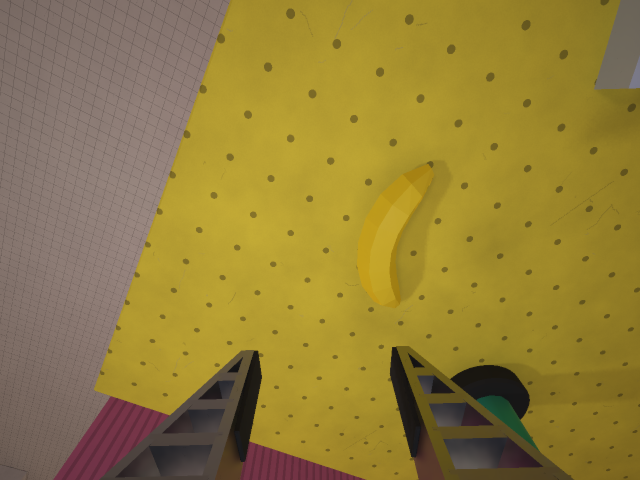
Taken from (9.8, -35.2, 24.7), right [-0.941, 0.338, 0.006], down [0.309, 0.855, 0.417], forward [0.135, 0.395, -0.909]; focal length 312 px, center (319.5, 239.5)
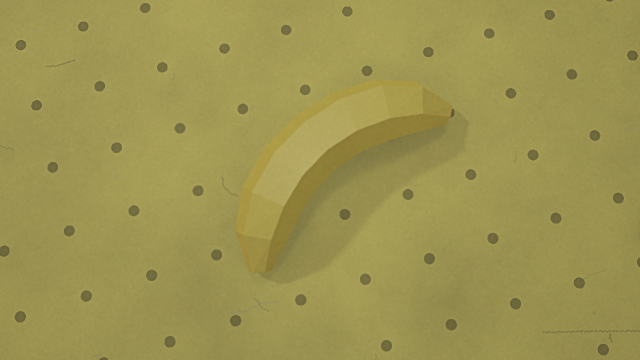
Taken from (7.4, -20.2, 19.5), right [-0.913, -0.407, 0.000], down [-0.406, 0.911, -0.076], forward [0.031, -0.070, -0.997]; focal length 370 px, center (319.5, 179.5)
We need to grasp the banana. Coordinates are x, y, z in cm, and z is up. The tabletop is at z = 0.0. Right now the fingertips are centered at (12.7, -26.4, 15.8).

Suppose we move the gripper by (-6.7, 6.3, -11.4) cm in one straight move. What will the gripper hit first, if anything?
Nothing

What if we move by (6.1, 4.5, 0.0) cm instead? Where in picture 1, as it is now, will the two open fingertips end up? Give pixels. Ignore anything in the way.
(180, 464) and (286, 462)

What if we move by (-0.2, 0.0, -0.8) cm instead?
(268, 347) and (391, 343)
